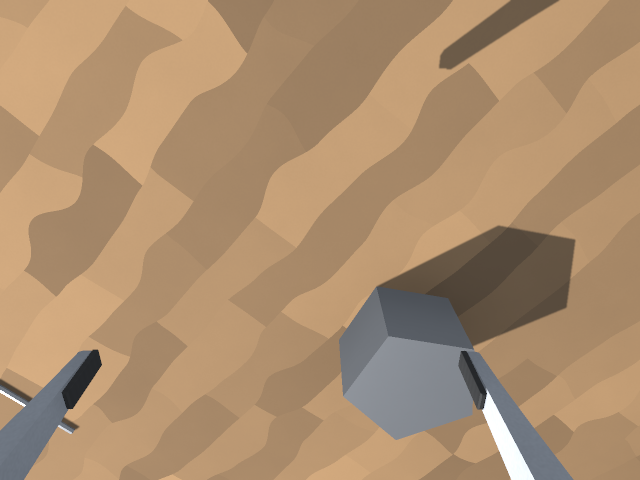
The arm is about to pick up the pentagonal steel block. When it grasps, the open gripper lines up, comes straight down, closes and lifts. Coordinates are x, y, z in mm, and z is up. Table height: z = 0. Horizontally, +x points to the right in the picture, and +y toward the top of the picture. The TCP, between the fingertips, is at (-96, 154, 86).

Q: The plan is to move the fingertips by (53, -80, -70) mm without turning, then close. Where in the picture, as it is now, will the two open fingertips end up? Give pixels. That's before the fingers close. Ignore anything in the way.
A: (299, 389) and (500, 390)

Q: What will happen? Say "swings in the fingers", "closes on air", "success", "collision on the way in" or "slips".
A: slips

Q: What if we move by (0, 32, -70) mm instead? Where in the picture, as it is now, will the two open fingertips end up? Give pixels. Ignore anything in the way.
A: (163, 179) and (417, 181)

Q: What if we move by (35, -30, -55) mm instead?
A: (254, 327) and (492, 328)

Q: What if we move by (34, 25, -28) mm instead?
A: (230, 238) and (549, 240)

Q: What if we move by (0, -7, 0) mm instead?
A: (106, 377) and (455, 378)

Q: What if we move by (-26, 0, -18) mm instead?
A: (44, 321) and (363, 322)

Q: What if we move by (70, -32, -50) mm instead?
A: (335, 339) and (577, 340)

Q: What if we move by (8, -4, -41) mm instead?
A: (173, 294) and (446, 295)
